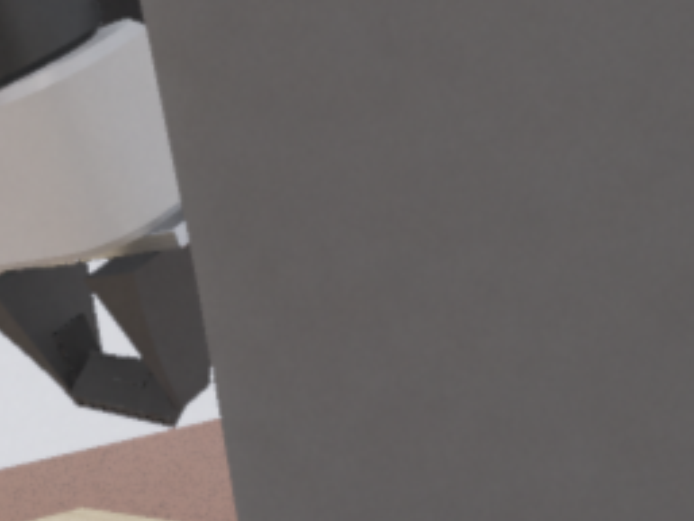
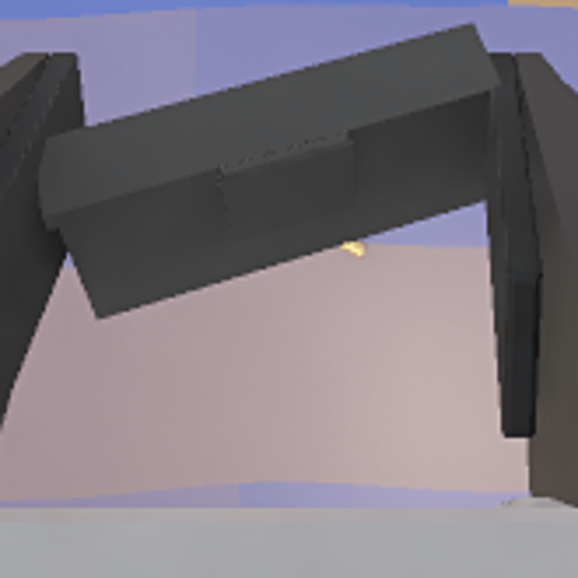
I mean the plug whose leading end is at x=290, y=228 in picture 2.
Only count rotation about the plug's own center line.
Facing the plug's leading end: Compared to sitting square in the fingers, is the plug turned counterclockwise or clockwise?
Clockwise
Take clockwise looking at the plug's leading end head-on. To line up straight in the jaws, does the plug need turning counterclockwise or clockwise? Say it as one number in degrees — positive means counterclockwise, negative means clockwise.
19
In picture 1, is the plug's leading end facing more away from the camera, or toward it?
Toward
